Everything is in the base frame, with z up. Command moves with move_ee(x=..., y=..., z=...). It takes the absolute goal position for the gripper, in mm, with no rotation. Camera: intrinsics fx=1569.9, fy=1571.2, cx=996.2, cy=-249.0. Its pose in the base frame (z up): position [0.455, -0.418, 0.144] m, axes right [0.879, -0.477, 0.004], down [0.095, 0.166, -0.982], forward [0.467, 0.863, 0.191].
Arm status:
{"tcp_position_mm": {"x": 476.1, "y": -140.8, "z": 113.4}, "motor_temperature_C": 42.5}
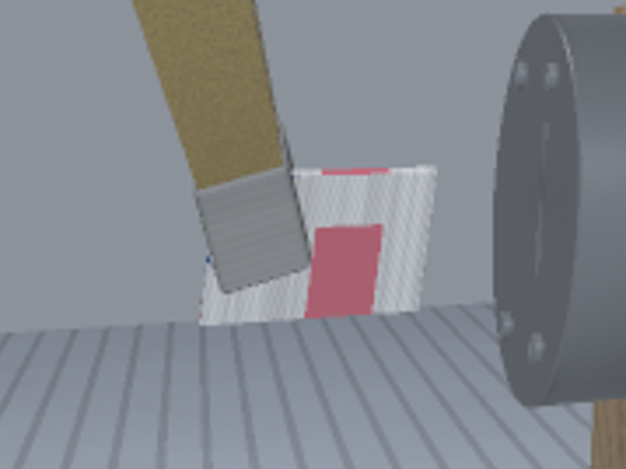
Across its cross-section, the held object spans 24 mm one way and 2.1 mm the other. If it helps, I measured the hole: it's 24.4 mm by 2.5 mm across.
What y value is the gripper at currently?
-140.8
